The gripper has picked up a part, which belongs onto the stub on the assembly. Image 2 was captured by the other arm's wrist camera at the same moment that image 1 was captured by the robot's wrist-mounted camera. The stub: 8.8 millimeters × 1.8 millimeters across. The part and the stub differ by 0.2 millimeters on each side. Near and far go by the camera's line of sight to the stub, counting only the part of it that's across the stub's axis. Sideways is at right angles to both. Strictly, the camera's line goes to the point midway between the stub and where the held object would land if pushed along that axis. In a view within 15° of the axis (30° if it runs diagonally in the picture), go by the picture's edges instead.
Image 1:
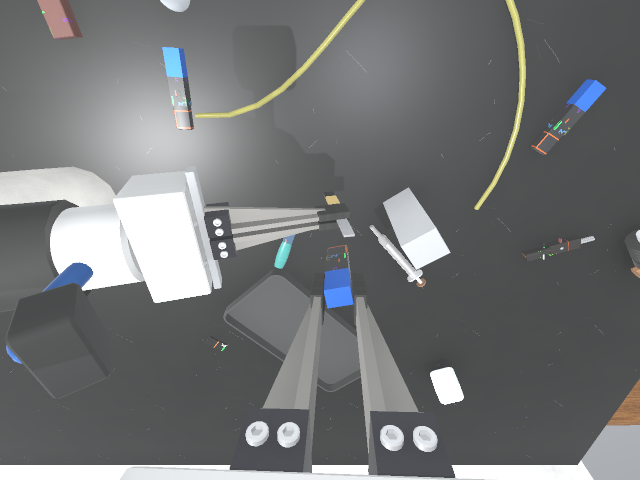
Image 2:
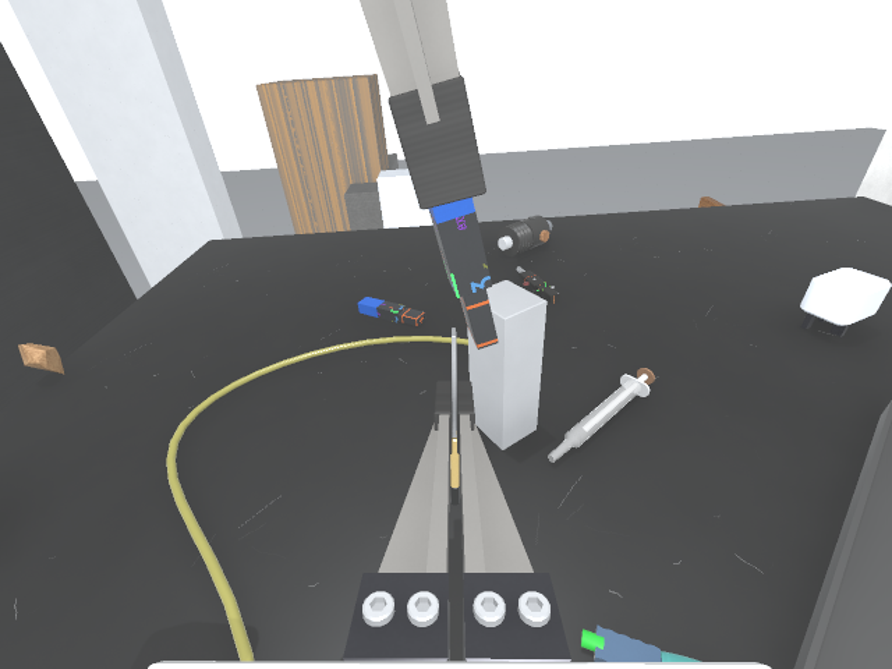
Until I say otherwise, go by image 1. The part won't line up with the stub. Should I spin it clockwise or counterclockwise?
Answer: Spin it 10° clockwise.

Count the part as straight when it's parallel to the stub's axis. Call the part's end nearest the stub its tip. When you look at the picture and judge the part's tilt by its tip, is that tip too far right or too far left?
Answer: The tip is too far right.

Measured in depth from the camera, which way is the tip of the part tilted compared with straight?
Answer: Away from the camera

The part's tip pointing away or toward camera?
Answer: away

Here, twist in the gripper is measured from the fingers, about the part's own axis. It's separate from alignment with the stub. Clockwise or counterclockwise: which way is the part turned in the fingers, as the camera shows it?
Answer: counterclockwise

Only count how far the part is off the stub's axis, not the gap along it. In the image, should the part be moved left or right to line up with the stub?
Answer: Right

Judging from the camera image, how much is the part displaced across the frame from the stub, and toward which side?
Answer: 12.1 mm toward the left

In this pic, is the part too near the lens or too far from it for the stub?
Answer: Too far

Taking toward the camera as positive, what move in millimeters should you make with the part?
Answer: 6.4 mm
